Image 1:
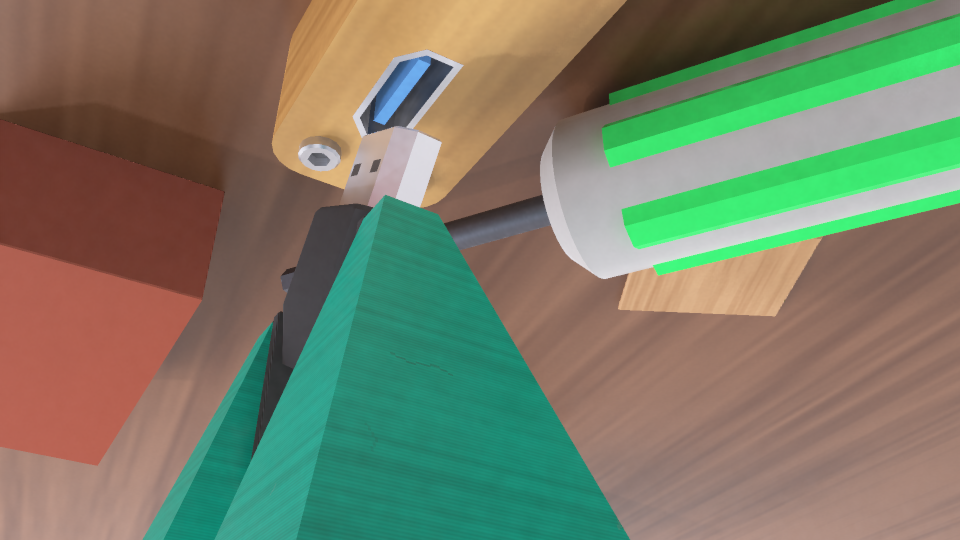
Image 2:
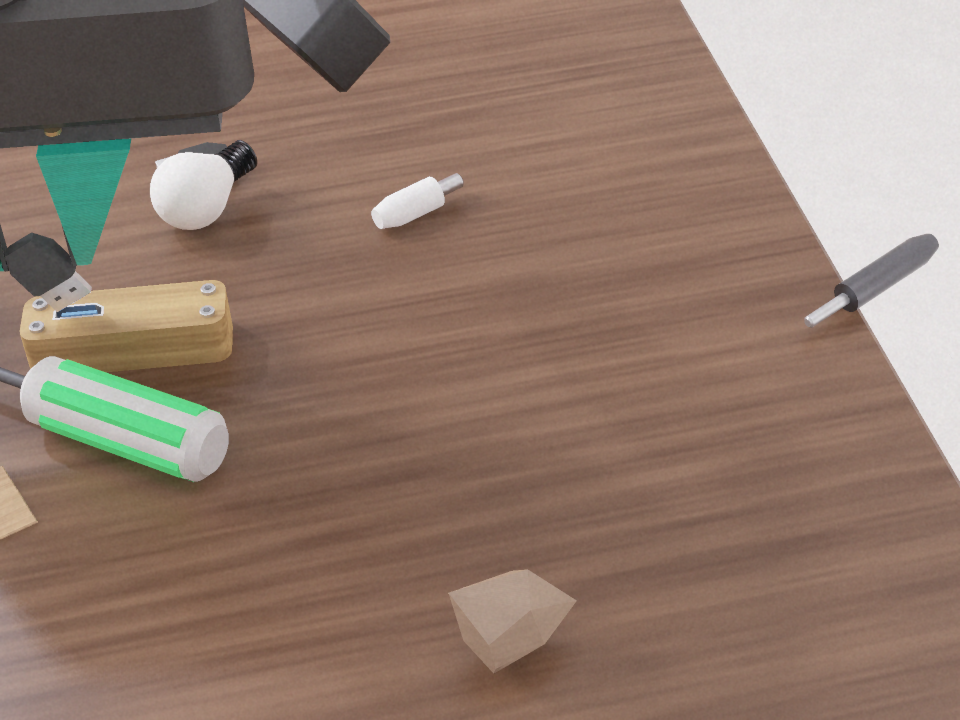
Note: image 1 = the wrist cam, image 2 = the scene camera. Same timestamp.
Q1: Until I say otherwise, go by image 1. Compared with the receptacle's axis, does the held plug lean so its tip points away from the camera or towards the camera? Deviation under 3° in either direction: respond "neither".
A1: Towards

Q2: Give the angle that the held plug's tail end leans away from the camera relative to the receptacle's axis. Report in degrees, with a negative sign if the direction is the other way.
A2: 27.2

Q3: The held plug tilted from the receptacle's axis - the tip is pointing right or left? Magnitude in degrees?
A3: 13.2° right
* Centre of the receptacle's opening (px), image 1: x=400, y=99
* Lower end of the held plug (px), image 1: x=397, y=138
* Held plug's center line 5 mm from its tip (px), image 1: x=382, y=182
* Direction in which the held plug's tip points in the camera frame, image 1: [0.31, -0.94, 0.12]
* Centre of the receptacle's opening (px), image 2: x=78, y=311
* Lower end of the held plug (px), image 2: x=75, y=298
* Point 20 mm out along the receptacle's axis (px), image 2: x=65, y=262
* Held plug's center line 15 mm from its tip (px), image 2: x=43, y=267
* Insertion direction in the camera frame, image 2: [0.05, 0.74, 0.67]
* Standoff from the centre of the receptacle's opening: 5.4 mm
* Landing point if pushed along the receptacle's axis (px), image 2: x=78, y=311
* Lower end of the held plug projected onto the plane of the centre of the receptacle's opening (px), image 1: x=401, y=99
